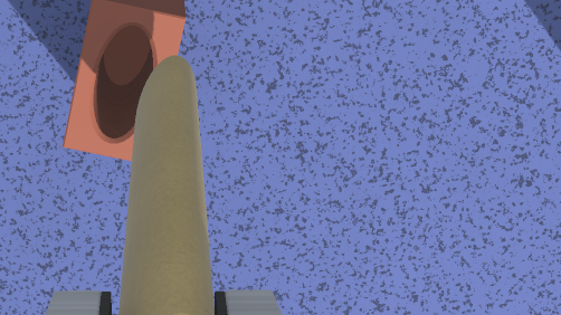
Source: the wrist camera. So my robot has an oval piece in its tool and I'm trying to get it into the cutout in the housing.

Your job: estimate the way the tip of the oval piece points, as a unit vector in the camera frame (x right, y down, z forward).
[0.03, -0.35, 0.94]
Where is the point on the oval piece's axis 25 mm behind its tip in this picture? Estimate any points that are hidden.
(165, 158)
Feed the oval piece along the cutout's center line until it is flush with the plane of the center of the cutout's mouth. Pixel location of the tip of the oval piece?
(164, 89)
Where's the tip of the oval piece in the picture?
(165, 114)
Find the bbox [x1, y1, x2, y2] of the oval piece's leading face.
[137, 57, 194, 169]
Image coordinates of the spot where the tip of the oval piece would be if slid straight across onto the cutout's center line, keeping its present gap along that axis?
(119, 108)
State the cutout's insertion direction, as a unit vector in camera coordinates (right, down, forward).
[0.02, -0.30, 0.95]
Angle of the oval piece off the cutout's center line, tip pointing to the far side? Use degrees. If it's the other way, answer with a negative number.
-3
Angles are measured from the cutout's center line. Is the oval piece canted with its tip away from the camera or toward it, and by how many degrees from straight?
Tip toward the camera, 3°
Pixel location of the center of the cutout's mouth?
(122, 84)
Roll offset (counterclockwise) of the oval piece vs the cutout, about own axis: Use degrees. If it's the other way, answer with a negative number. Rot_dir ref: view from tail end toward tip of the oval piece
1
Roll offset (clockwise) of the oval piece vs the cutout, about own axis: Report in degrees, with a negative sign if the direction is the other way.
-1
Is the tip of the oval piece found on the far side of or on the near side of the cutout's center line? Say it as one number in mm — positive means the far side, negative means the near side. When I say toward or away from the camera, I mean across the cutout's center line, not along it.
1
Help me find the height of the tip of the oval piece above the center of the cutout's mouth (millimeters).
20 mm
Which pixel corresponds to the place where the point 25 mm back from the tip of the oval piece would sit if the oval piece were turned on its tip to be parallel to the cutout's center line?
(166, 153)
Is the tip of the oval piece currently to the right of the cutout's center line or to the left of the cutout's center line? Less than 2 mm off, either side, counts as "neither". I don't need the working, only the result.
right
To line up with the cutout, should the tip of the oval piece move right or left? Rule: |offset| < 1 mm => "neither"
left
